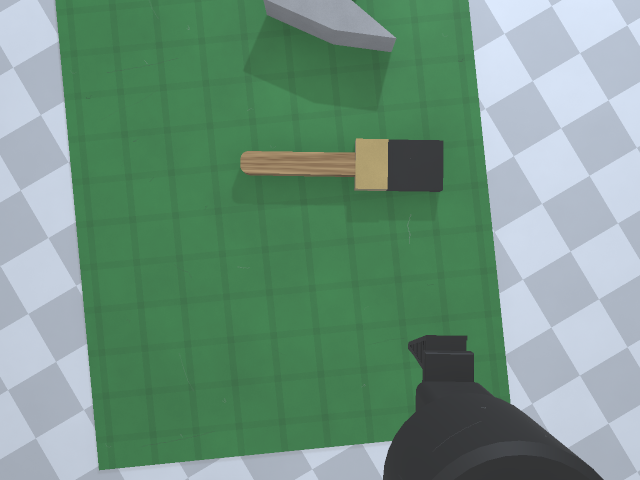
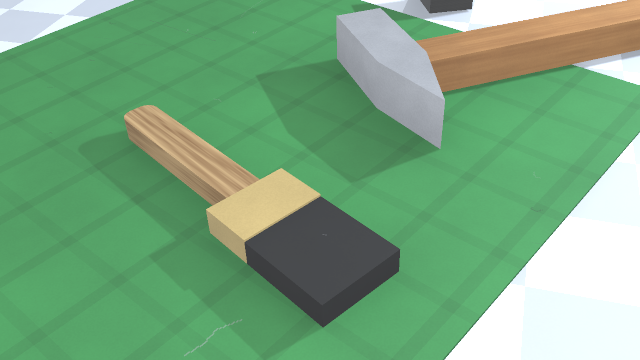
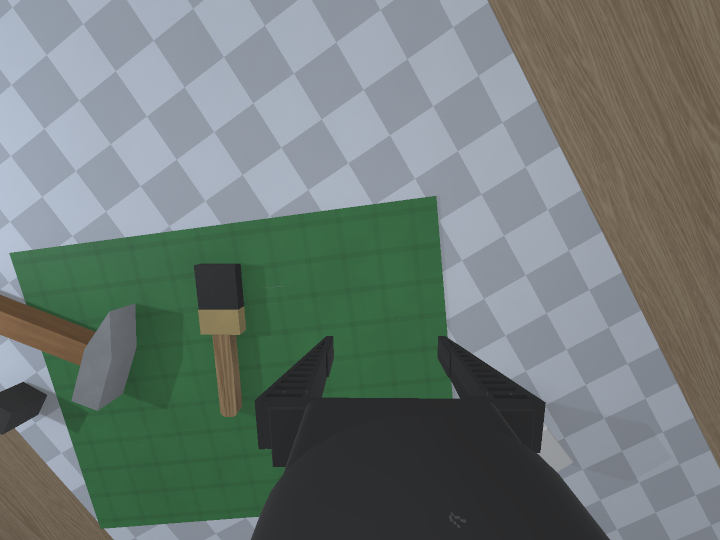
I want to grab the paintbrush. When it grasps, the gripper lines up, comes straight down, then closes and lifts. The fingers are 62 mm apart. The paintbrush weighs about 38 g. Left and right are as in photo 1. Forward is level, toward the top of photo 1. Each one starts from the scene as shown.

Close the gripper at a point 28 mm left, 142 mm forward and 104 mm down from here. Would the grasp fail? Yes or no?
Yes

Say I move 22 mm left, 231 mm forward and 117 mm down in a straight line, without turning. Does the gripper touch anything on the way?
Yes.

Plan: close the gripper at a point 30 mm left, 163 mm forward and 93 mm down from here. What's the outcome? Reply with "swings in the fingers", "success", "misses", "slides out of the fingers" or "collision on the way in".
misses

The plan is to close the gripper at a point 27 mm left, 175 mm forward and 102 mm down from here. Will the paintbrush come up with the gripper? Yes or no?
No
